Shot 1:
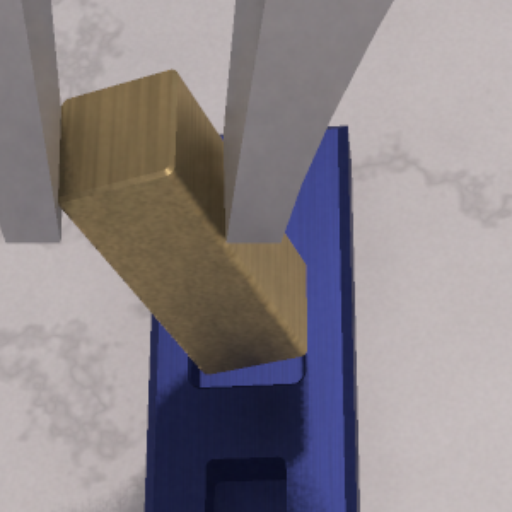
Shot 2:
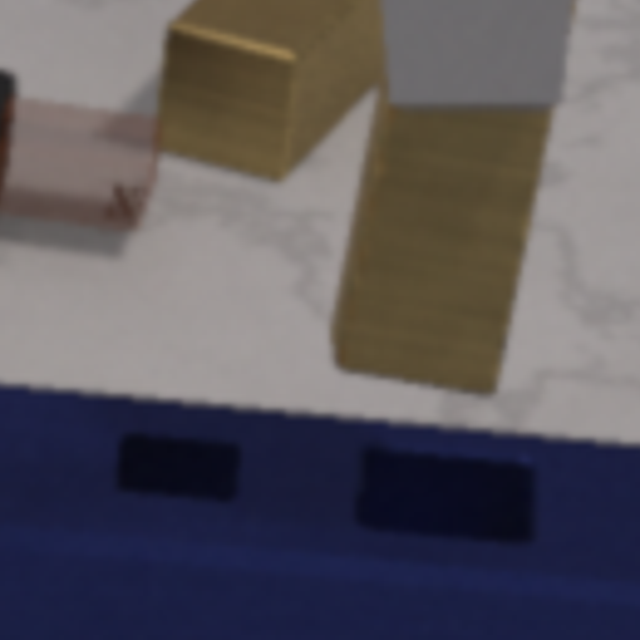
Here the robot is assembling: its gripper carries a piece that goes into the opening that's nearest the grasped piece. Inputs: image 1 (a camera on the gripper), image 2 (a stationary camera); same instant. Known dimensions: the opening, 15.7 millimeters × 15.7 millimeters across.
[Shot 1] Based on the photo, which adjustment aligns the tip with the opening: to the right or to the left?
Left
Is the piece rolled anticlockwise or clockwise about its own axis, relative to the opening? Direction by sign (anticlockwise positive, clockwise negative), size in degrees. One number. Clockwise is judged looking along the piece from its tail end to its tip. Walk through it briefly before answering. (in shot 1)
Across its tip, its midline runs from (207, 329) to (304, 309)
Matched to the opening, that would run from (207, 328) to (304, 310)
So it's rolled about 1° anticlockwise
Answer: 1
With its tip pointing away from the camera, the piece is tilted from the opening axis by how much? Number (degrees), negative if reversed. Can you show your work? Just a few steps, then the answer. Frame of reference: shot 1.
Tip at (255, 319)
30 mm back along its center line: (159, 192)
If it were straight, that would be at (226, 202)
The difference has a component of 32.8 px further from the camera
At about 7.47 px/mm, that's 32.8 / 7.47 = 4.4 mm
Its tail end leans asin(4.4 / 30) = 8° that way, so its tip points nearer to the camera
Answer: -8
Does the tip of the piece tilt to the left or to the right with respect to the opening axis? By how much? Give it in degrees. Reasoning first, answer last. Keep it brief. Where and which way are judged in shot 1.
Tip at (255, 319)
30 mm back along its center line: (159, 192)
If it were straight, that would be at (226, 202)
The difference has a component of 62.7 px to the left
At about 8.76 px/mm, that's 62.7 / 8.76 = 7.2 mm
Its tail end leans asin(7.2 / 30) = 14° that way, so its tip points to the right
Answer: 14° right
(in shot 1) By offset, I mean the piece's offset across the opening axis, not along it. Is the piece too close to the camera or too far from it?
Too close
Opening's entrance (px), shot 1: (246, 333)
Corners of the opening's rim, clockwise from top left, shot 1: (192, 286), (302, 280), (302, 381), (190, 386)
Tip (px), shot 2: (411, 367)
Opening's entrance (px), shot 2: (448, 492)
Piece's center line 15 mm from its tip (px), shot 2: (444, 204)
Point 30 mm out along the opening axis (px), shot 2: (484, 196)
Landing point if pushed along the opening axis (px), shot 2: (394, 502)
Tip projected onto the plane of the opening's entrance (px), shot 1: (266, 363)
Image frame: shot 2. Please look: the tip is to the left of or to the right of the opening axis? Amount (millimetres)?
4.6 mm left
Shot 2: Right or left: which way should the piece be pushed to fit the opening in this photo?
It should be pushed to the right.
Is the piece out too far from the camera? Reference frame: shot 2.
No
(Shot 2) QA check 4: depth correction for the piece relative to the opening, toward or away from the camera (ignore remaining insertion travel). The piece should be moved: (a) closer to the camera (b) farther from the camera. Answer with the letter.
b
